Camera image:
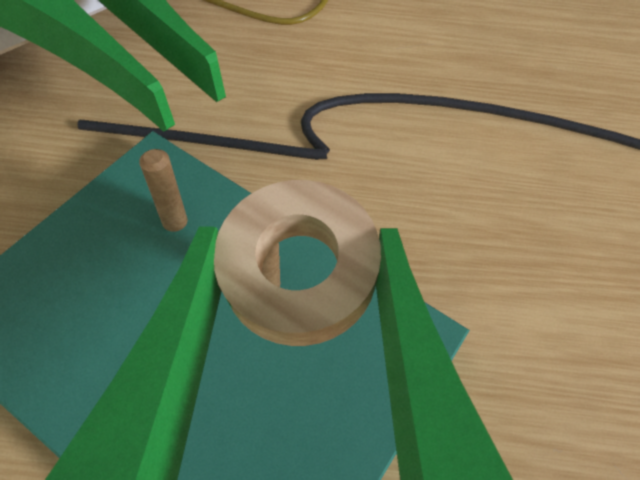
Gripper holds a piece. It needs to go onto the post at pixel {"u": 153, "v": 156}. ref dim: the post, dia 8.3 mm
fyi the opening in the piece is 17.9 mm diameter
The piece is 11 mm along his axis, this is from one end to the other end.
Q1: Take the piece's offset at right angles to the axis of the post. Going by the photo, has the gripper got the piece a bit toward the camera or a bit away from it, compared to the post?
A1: A bit toward the camera, 49 mm.
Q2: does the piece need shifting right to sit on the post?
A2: no
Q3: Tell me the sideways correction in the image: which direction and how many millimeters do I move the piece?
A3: Left, 31 mm
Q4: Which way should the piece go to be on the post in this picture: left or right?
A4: left
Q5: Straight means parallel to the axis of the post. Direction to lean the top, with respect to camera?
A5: Away from the camera.
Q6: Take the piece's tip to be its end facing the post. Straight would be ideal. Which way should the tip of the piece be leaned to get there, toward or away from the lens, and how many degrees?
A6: Toward the lens, 5°
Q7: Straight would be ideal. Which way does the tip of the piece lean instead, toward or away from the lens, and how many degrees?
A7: Away from the lens, 5°
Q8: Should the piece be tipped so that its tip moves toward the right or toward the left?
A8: Its tip should move toward the left.
